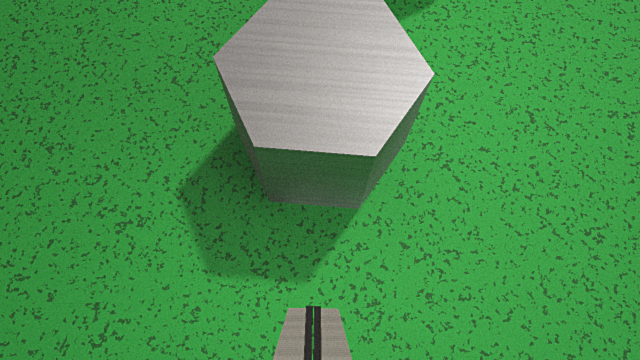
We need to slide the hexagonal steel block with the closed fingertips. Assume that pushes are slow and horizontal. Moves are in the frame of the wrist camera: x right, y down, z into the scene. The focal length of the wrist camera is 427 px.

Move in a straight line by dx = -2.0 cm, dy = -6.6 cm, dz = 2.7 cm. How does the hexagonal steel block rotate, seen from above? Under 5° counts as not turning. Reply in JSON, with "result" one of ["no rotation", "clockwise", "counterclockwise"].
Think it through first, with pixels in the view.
The push goes from (313, 321) to (245, 62).
In the view, it goes mostly up.
The center of mass is at (321, 105). Projected to the push's height, it's at (322, 77).
The push's line passes left of the center of mass.
Pushing up, left of the center of mass, turns it clockwise.
Answer: {"result": "clockwise"}

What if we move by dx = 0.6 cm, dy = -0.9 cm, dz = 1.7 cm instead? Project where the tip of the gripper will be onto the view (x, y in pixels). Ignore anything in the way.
(336, 267)

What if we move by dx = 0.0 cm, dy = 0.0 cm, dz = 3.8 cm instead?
(315, 281)

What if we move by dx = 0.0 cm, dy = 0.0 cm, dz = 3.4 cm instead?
(314, 284)

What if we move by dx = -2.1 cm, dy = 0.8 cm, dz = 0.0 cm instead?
(221, 357)

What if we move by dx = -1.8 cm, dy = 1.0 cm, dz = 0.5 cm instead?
(239, 353)

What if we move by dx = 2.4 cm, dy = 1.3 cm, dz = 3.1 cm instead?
(395, 331)
